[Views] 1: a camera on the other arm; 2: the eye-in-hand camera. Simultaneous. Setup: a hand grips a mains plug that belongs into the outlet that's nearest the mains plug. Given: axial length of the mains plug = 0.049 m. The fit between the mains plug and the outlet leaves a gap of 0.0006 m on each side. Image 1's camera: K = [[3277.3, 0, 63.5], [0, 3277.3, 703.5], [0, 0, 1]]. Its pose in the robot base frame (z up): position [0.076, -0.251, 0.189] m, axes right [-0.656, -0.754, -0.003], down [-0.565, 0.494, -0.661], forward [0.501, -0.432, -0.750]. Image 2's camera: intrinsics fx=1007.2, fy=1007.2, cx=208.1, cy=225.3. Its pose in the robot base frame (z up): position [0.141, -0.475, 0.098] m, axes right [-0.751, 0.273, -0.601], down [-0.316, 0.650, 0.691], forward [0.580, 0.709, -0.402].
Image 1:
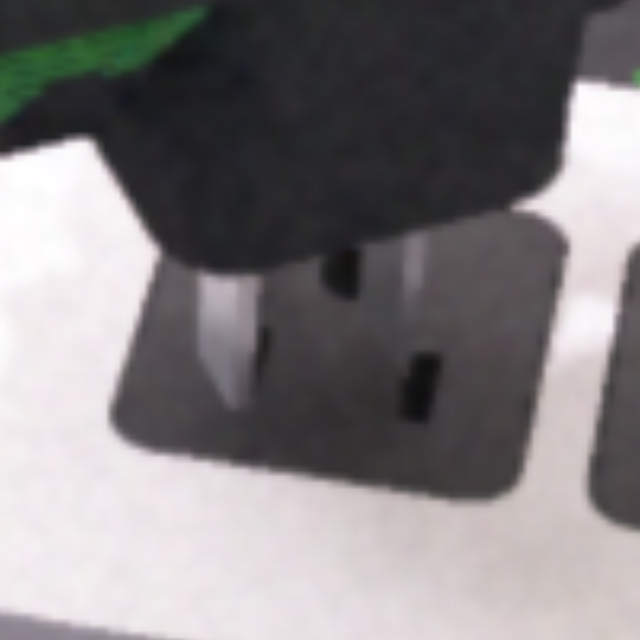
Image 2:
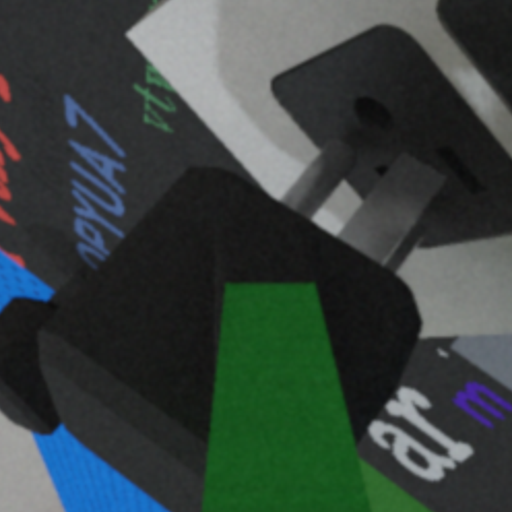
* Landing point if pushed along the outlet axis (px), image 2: (387, 165)
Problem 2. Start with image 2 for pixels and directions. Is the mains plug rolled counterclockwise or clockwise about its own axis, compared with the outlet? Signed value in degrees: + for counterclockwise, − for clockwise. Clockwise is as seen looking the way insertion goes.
34
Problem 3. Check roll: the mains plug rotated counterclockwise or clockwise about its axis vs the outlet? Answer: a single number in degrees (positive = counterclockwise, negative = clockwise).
34
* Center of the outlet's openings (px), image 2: (402, 149)
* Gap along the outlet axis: 1.4 mm
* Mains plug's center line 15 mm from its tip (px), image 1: (286, 156)
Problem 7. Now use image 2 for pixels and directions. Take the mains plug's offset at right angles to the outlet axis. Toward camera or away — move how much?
5.1 mm toward the camera.
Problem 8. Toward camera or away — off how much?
5.1 mm away from the camera.
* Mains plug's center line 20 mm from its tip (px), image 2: (295, 282)
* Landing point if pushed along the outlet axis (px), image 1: (276, 331)
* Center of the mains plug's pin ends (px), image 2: (382, 172)
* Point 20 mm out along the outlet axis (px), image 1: (361, 110)
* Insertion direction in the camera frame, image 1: [0.00, 0.66, 0.75]
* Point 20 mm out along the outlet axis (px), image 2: (314, 260)
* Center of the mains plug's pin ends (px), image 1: (277, 317)
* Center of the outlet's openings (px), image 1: (343, 326)
